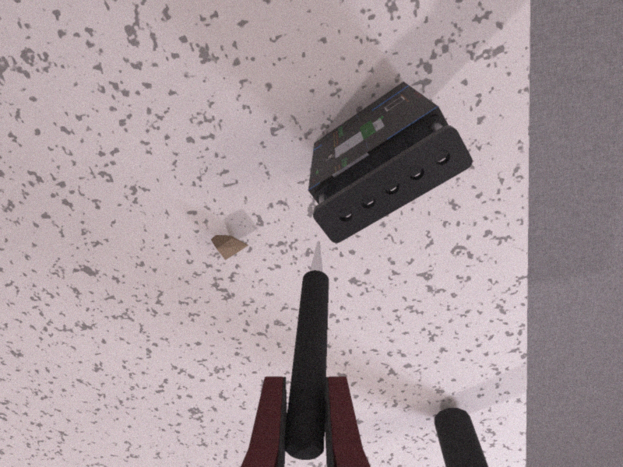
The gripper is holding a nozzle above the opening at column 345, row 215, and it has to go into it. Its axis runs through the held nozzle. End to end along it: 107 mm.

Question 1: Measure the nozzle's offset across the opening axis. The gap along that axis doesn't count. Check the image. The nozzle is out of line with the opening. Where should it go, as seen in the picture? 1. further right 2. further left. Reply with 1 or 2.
1
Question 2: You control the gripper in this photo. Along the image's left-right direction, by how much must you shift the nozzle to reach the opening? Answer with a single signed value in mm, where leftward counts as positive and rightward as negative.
-15.3 mm
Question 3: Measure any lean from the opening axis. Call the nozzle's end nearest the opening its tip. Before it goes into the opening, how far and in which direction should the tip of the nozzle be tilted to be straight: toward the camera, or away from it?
6.2° away from the camera
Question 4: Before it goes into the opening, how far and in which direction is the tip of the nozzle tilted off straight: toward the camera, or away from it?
6.2° toward the camera
